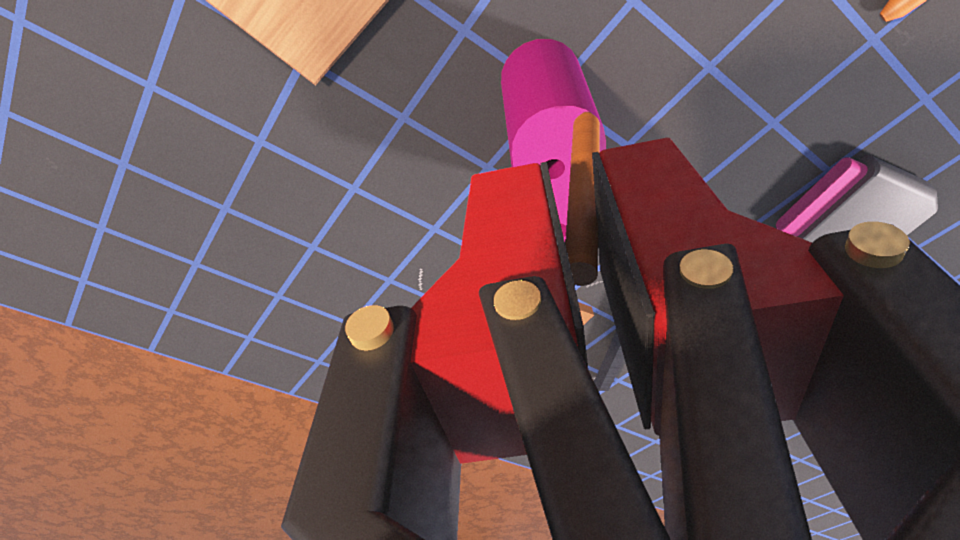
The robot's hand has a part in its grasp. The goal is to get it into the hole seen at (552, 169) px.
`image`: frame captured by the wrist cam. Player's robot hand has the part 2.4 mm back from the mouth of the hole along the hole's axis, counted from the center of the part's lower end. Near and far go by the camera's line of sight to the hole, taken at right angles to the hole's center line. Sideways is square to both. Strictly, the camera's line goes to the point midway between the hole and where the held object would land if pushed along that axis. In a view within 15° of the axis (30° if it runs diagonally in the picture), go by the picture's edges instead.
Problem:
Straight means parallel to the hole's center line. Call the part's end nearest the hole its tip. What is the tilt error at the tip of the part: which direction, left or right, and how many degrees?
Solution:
Right, 11.1°

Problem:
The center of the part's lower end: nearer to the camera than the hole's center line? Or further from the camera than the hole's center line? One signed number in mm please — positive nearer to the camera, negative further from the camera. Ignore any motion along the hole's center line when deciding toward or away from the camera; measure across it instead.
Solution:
10.7

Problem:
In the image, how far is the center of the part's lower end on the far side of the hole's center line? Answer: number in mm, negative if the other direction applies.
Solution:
-10.7

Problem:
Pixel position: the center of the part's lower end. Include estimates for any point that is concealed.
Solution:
[586, 116]

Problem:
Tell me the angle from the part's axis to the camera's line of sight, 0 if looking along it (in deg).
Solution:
30.9

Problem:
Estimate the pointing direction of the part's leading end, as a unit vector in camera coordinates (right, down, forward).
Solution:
[0.16, -0.71, 0.68]

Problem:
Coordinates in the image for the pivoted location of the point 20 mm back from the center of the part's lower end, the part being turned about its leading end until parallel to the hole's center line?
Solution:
[609, 182]

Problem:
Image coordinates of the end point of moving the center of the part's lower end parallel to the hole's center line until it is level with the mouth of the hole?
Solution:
[584, 109]
